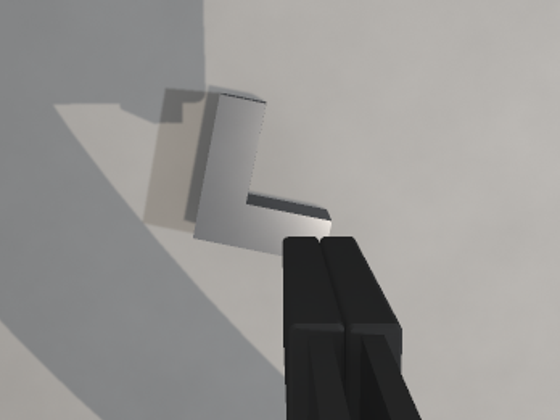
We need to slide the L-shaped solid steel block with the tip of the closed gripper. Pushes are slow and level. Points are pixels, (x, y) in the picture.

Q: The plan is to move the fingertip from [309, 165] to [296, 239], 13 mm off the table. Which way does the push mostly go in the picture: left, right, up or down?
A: down

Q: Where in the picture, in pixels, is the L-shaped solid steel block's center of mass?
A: [250, 190]

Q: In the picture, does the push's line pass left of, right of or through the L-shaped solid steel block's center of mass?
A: Right of it

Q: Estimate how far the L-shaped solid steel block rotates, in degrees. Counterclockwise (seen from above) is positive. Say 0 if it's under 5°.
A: -32
